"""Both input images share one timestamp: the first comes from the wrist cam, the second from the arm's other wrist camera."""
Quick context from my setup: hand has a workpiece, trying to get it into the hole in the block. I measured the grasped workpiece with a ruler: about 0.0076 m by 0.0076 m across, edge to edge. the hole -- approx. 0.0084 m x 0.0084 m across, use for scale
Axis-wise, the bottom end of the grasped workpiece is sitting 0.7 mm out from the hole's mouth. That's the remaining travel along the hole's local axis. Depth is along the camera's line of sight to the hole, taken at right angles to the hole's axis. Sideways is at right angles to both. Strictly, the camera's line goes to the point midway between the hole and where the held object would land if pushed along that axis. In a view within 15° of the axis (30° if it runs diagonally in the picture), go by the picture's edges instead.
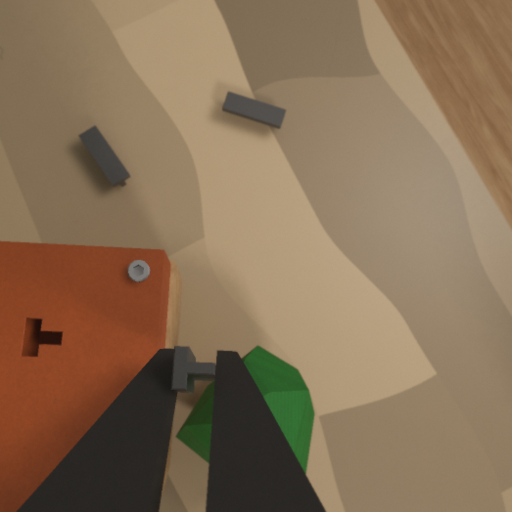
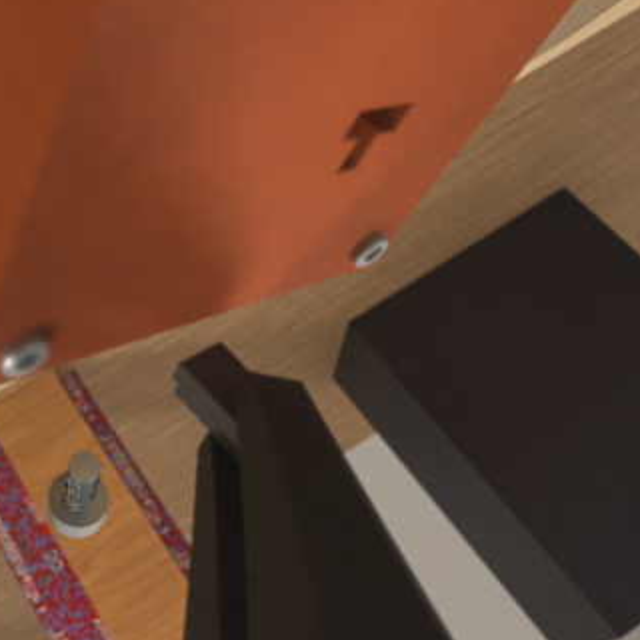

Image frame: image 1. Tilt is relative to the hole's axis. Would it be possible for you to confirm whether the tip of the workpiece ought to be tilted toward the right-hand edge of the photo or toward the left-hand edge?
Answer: It ought to be tilted toward the left-hand edge.

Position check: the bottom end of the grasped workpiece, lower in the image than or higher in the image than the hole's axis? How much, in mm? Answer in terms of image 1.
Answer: 8.4 mm lower

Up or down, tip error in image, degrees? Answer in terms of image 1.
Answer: Down 7°
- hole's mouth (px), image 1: (42, 337)
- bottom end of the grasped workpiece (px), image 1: (199, 375)
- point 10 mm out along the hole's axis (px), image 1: (27, 337)
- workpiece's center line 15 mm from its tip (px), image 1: (196, 371)
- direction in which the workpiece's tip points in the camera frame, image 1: [-0.02, 0.33, 0.94]
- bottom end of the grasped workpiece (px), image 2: (188, 369)
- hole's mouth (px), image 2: (366, 140)
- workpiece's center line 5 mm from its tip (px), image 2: (215, 398)
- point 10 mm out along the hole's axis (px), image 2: (433, 207)
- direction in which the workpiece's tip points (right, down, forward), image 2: [-0.62, -0.67, 0.41]
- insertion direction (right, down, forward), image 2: [-0.51, -0.73, 0.46]
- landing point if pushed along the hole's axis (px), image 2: (185, 365)
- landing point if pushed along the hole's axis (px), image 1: (199, 375)
